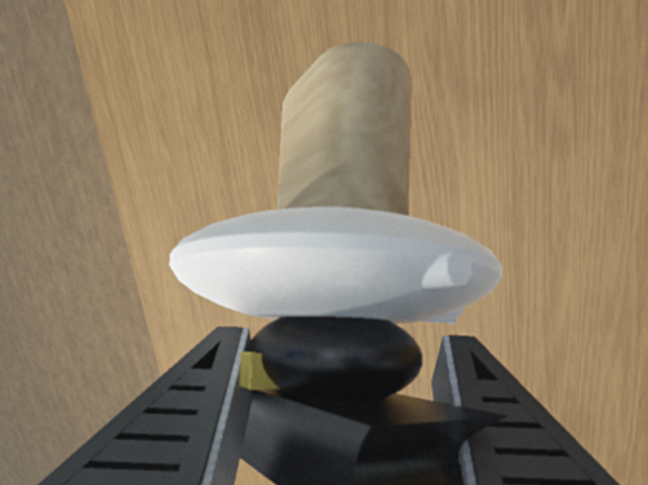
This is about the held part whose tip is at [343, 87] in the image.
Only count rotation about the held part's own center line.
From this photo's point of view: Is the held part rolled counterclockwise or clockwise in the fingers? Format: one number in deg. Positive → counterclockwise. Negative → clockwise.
-31
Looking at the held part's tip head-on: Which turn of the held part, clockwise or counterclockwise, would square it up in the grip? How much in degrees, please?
31° clockwise
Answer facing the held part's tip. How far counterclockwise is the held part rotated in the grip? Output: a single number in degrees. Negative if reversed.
+31
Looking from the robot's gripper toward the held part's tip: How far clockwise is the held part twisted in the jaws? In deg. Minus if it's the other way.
+31
